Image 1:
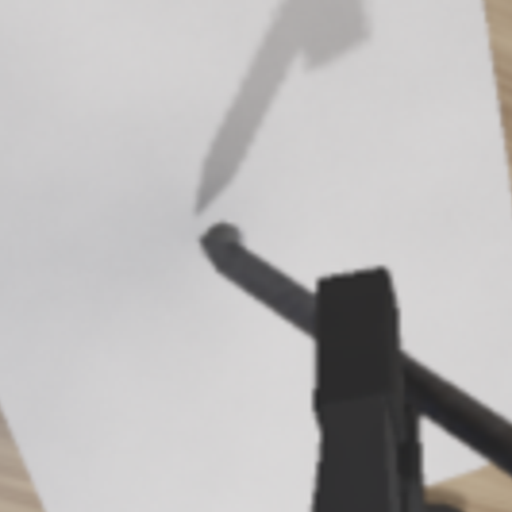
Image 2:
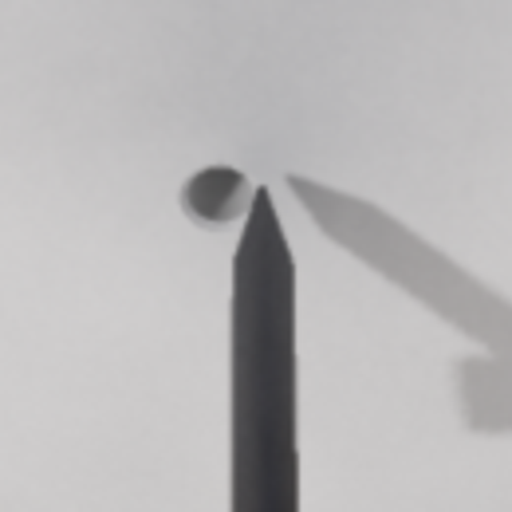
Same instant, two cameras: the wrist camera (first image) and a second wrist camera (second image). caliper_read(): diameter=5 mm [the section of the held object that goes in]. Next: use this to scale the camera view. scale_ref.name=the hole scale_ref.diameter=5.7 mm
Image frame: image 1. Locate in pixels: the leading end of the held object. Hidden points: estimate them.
(199, 238)

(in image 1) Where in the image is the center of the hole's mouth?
(222, 242)

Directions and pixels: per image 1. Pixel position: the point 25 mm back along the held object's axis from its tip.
(303, 309)

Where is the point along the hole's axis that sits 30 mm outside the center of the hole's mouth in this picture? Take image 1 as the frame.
(272, 365)

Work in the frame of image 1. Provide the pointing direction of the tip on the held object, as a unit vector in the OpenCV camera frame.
[-0.58, -0.34, 0.74]

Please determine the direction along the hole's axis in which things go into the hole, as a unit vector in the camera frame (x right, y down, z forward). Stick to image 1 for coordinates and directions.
[-0.25, -0.50, 0.83]

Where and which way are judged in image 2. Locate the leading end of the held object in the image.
(262, 187)

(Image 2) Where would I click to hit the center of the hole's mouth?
(220, 199)

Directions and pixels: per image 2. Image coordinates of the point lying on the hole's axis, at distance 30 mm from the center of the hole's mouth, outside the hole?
(211, 435)

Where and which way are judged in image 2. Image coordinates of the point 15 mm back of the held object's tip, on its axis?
(263, 344)

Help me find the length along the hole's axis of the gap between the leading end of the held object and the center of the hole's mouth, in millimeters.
3

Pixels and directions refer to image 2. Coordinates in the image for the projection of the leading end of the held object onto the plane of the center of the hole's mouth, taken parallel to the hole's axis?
(262, 169)

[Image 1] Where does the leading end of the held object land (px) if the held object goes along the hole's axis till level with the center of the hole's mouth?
(196, 228)

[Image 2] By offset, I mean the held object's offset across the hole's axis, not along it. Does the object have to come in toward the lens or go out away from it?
out

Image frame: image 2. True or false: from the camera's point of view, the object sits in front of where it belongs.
True

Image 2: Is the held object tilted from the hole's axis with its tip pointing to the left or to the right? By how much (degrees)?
1° left

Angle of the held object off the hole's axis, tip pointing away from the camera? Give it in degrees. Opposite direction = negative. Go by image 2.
-21

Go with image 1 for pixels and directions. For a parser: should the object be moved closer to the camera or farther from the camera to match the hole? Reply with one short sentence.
It should be moved farther from the camera.

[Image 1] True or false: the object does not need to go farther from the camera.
False

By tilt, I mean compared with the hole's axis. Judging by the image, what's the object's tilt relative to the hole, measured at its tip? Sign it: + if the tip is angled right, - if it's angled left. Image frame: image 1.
-21°

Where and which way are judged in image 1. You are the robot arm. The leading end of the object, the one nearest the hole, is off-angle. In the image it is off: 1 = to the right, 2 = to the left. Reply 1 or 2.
2
